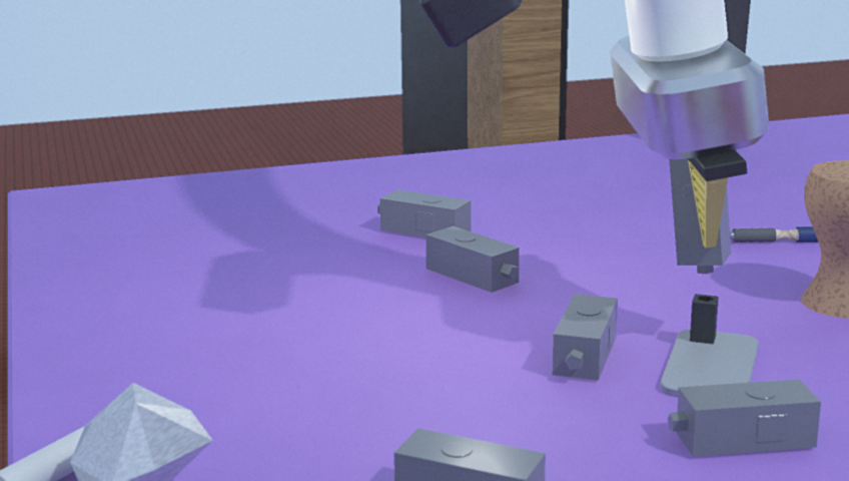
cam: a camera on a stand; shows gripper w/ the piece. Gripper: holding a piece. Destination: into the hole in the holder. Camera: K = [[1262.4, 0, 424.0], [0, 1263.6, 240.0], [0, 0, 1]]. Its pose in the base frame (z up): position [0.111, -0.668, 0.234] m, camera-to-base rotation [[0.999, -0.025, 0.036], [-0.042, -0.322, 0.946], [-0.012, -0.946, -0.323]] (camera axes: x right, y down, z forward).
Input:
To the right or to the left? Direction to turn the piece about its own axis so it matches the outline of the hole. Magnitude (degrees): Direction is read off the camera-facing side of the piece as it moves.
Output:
Unclear from this view: somewhere between 17° left and 11° right. I'd look again from closer, or from another side.
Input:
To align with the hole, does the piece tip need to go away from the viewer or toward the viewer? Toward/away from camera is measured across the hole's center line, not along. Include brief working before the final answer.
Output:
Tip at [705, 272], hole at [705, 298]
Gap along the axis ≈ 11.8 mm
Pushed straight in, it lands at [703, 296]
Its miss has a component of 2.0 px away from the viewer
Scale that way ≈ 0.79 px/mm
Offset = 2.0 / 0.79 = 2.5 mm
=> Toward
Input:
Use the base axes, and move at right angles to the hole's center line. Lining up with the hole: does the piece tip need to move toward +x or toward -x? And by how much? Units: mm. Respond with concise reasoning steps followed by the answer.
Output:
Move to the right ≈ 0.8 mm, along [0.96, -0.27, 0.00]
Move away from the viewer ≈ -2.5 mm, along [0.27, 0.96, 0.00]
x: 0.8 × 0.96 + -2.5 × 0.27 = 0.1 mm
=> 0.1 mm +x
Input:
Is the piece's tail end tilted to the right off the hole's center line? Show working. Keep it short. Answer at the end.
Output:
Tip at [705, 272]
10 mm back along its center line: [703, 250]
If it were straight, that would be at [706, 251]
The difference has a component of 2.9 px to the left
At about 2.28 px/mm, that's 2.9 / 2.28 = 1.3 mm
Its tail end leans asin(1.3 / 10) = 7° that way, so its tip points to the right
=> No
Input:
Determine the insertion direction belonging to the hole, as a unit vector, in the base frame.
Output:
[0.00, 0.00, -1.00]
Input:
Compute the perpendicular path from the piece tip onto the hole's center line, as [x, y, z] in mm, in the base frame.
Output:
[0.1, -2.6, 0.0]
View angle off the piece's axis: 74°
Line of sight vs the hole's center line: 69°
